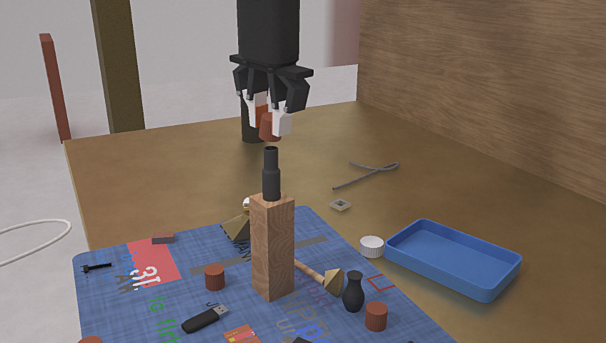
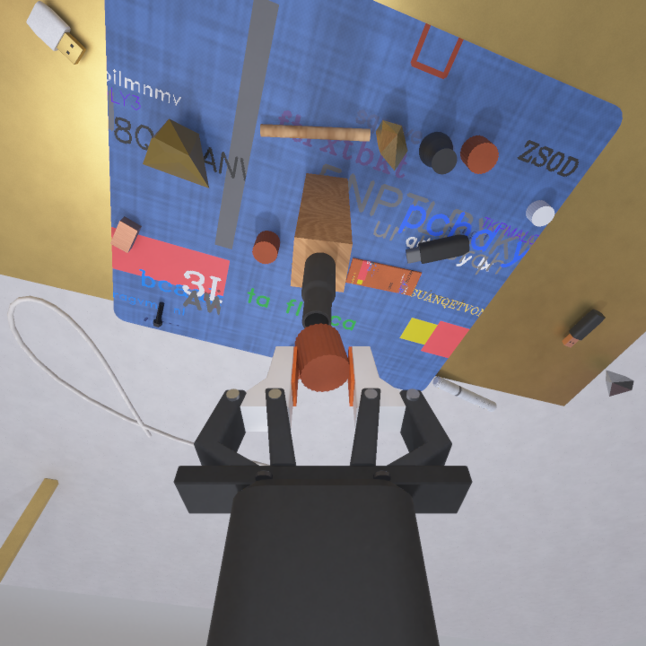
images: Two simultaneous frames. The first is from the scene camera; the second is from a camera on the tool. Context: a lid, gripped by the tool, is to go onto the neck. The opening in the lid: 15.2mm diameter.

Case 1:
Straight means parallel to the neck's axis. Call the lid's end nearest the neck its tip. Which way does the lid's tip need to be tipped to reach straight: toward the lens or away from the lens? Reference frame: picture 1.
Toward the lens, by 7.9°.

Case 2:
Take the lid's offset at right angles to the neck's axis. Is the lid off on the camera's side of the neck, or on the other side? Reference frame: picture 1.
the camera's side

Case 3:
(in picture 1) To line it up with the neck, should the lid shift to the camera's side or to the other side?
the other side

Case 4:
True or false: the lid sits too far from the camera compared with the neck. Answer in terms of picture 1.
False

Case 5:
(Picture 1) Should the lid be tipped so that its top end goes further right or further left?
left

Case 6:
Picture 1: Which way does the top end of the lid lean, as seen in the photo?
Right

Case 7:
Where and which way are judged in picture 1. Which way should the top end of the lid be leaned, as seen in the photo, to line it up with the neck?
Left
